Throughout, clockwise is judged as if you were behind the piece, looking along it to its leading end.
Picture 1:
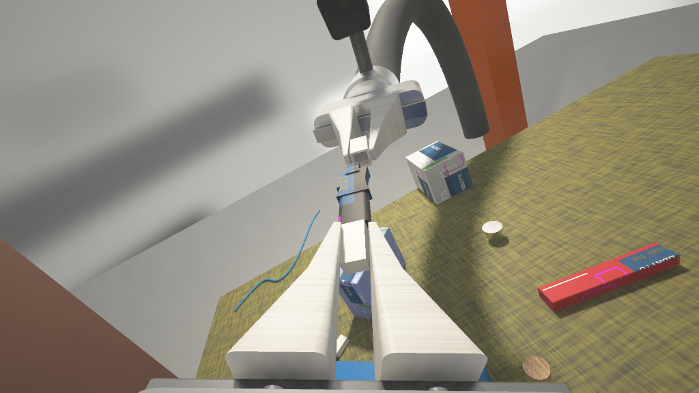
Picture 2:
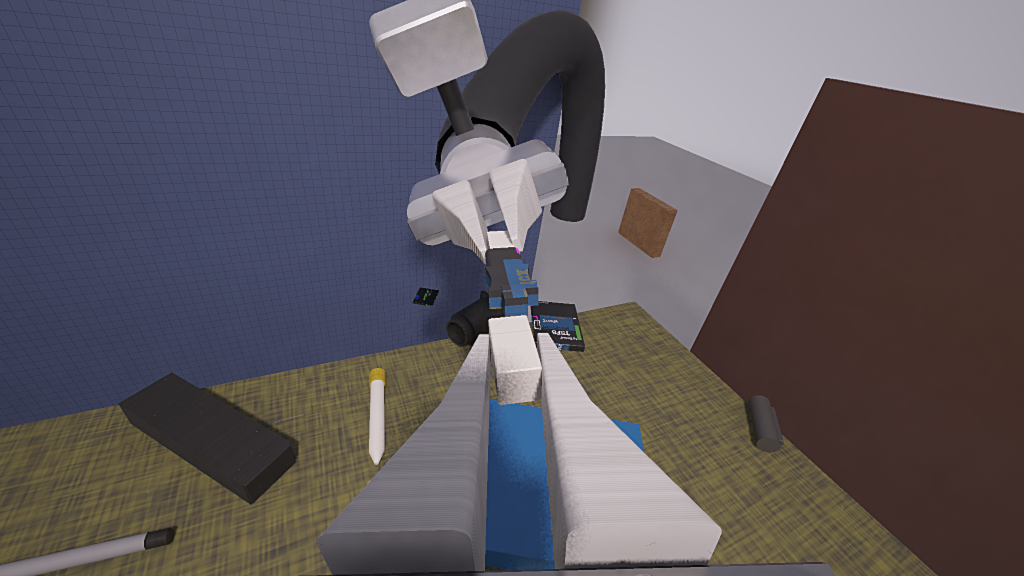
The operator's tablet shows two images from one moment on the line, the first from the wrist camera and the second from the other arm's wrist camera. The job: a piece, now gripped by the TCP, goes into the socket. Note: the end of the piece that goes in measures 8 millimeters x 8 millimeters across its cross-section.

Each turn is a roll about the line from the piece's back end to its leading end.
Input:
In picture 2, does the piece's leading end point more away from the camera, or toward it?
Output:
Toward

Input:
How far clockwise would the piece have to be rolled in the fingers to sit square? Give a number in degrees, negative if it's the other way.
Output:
17.1
